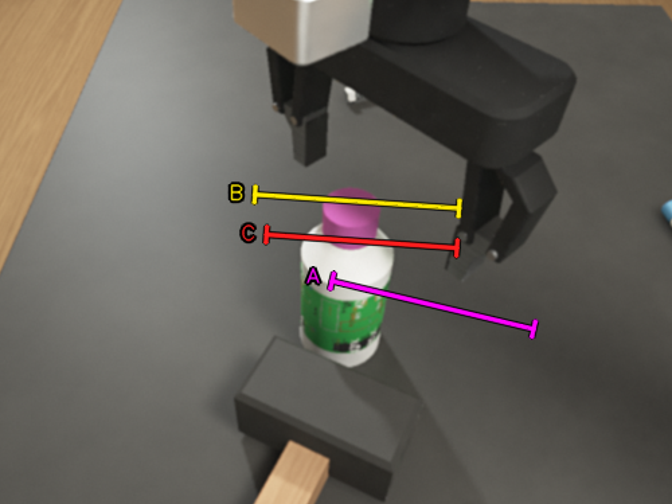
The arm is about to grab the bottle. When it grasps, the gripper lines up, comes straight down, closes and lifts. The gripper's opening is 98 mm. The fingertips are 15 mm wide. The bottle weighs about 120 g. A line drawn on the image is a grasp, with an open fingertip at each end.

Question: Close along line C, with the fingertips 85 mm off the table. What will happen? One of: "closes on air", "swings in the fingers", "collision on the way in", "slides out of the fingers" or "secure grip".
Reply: secure grip
